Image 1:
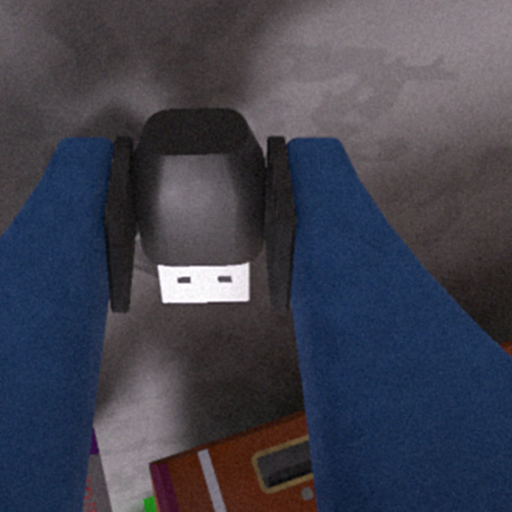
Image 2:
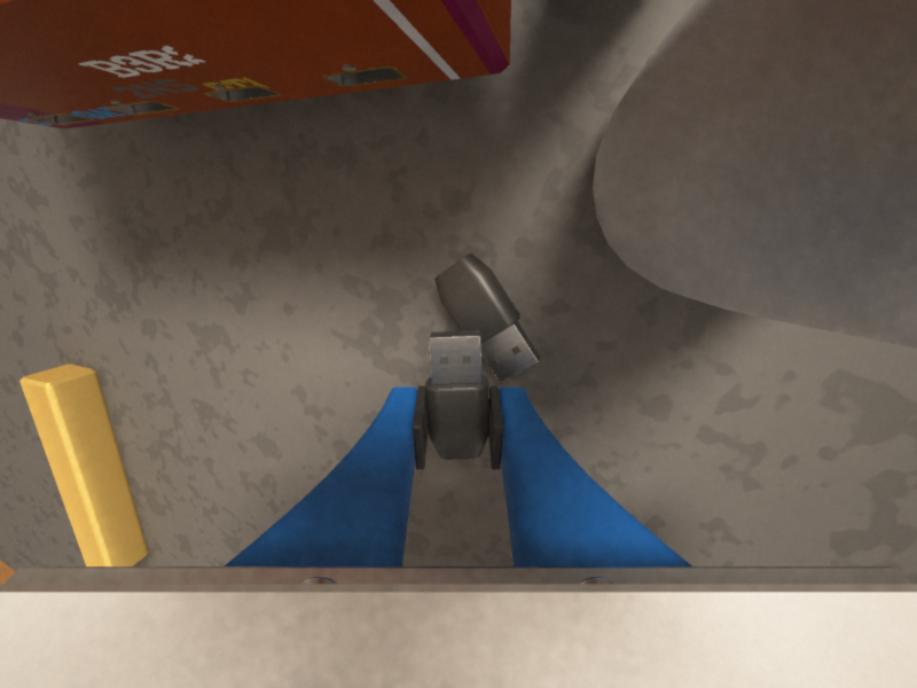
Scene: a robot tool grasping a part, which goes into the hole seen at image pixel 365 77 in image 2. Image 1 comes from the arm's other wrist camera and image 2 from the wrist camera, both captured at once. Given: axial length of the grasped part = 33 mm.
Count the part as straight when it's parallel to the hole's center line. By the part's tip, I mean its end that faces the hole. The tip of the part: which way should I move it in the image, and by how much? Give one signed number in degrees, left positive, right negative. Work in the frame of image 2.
-1.7°

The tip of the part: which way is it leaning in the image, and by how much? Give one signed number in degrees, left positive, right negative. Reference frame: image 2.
1.7°

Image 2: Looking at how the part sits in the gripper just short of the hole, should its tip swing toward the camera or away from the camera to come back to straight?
Its tip should swing 1.9° away from the camera.

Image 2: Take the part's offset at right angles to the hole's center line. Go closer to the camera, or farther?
Closer.

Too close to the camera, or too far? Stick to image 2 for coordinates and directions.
Too far.

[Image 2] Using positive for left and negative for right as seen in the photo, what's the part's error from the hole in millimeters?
-16 mm

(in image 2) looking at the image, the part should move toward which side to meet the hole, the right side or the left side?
the left side
